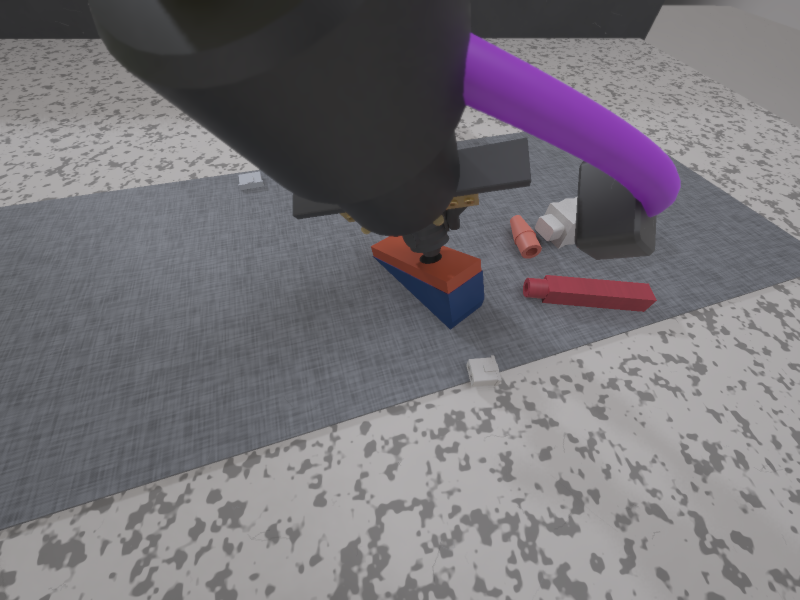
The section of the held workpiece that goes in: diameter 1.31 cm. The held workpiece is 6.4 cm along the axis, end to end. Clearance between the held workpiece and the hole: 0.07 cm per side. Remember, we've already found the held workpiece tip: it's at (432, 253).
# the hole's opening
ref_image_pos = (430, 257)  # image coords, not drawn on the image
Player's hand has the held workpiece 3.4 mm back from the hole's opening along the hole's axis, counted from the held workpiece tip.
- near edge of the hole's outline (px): (431, 263)
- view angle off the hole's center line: 60 degrees
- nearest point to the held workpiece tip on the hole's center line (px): (429, 253)
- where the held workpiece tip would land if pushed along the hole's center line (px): (433, 257)

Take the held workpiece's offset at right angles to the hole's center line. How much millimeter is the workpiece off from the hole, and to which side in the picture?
2 mm to the right

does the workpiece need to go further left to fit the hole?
yes
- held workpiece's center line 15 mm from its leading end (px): (426, 233)
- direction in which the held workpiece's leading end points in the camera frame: [0.30, 0.79, 0.53]
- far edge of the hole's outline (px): (429, 252)
